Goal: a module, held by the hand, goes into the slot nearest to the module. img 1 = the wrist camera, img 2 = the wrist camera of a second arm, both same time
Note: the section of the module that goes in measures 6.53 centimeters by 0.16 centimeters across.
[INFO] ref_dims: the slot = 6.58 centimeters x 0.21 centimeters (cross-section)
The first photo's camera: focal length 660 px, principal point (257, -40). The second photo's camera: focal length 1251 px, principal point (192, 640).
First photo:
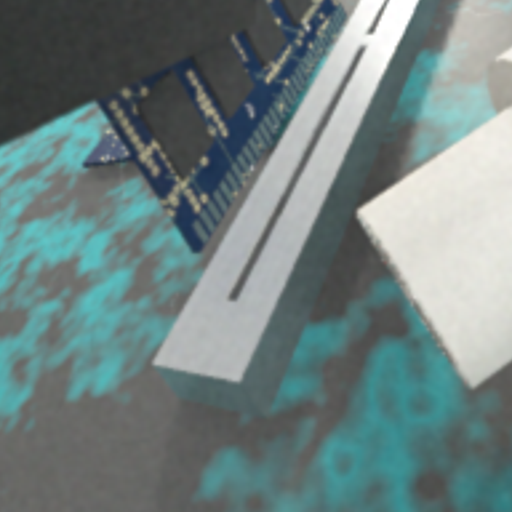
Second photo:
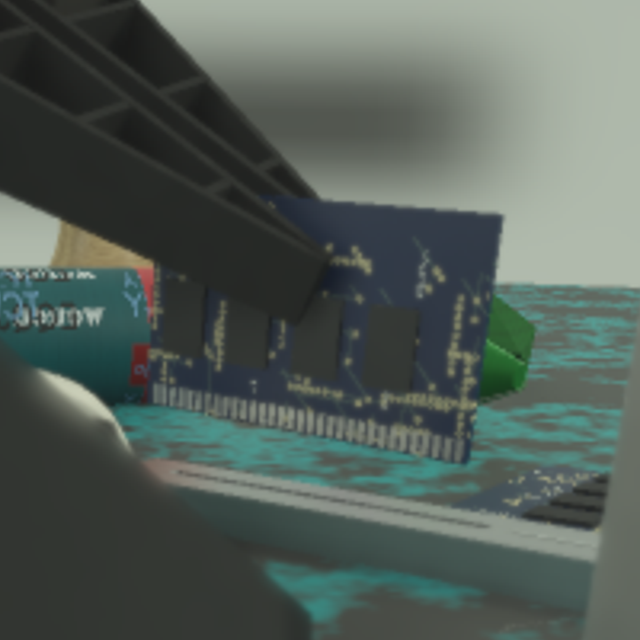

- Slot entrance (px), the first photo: (309, 147)
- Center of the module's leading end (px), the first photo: (286, 111)
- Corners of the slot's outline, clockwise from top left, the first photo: (358, 47), (366, 46), (237, 294), (227, 293)
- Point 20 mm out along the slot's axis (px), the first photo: (260, 65)
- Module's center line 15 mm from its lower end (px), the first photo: (249, 42)
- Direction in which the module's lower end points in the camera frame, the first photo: [0.46, 0.86, 0.24]
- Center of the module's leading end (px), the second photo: (295, 431)
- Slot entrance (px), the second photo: (316, 496)
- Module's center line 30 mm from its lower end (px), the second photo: (311, 253)
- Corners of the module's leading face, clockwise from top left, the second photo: (151, 404), (157, 403), (462, 463), (457, 464)
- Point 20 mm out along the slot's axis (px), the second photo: (321, 383)
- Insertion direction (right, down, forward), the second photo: [-0.02, 0.95, 0.32]
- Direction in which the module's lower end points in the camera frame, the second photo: [-0.06, 0.93, 0.35]
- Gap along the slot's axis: 11.6 mm
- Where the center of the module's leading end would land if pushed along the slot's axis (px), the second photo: (292, 496)
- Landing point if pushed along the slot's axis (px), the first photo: (315, 158)
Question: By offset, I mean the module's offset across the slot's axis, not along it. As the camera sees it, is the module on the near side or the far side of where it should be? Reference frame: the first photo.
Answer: the near side
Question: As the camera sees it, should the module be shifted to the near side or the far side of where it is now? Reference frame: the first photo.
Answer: the far side
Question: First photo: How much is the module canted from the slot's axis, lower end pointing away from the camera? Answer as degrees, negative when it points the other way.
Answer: -3
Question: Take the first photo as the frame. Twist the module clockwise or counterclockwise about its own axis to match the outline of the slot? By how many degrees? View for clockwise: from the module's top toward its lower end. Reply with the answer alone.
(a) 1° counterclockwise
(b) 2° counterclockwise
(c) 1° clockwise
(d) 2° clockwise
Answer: d
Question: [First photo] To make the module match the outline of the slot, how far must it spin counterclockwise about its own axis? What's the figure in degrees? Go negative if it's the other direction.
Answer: -2
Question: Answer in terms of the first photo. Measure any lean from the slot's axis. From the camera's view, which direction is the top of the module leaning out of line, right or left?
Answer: Right
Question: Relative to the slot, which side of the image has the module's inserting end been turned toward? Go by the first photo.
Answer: Left
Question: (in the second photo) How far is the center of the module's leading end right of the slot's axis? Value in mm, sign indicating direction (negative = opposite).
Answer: -4.2
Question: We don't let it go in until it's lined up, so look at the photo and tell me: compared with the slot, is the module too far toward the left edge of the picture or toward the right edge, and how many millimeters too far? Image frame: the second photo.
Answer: Toward the left edge, 4.2 mm
